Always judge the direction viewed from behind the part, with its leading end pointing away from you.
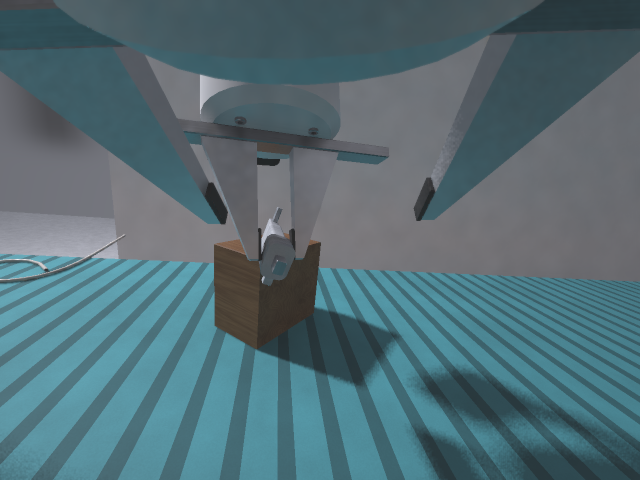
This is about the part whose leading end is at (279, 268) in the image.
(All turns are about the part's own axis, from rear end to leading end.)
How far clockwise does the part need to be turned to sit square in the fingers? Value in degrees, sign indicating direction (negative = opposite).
+17
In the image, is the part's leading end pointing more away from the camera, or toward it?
Toward
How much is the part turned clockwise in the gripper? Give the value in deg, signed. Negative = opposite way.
-17
